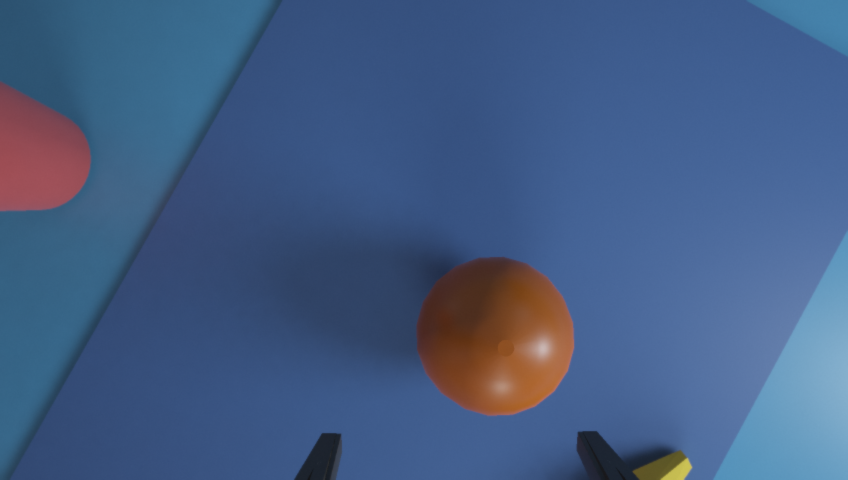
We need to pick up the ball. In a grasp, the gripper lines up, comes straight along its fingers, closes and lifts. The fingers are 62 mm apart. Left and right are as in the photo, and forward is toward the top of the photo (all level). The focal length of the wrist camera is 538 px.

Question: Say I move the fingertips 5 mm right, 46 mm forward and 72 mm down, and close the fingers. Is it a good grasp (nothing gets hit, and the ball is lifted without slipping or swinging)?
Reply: No
